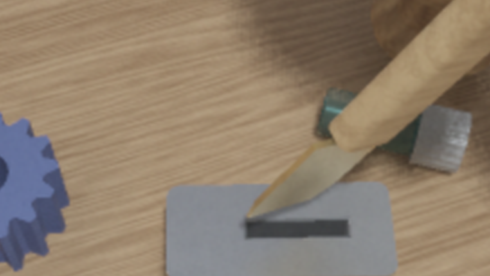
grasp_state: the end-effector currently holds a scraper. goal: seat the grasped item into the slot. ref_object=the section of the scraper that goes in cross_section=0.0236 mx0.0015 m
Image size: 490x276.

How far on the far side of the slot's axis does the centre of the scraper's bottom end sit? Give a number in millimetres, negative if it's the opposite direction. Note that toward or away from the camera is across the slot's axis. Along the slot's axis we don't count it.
-2.4

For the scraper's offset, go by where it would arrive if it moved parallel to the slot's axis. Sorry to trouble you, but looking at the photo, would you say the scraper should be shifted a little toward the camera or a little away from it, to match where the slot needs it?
away

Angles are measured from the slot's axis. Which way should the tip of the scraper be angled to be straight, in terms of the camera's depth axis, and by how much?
Away from the camera, 6°

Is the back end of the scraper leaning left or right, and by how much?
Right, 24°

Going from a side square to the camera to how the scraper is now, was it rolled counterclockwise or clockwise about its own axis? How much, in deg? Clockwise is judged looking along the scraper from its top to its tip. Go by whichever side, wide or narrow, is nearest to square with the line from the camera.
21° clockwise

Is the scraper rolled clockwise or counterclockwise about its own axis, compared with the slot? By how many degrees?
26° counterclockwise

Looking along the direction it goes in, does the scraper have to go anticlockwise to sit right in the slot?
No
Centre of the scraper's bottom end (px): [279, 207]
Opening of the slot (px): [297, 228]
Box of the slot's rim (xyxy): [245, 218, 350, 237]
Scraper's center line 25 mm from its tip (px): [331, 158]
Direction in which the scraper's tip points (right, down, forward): [-0.43, 0.46, 0.78]
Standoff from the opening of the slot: 14.9 mm
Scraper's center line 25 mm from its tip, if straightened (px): [285, 155]
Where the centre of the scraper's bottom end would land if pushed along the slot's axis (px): [275, 233]
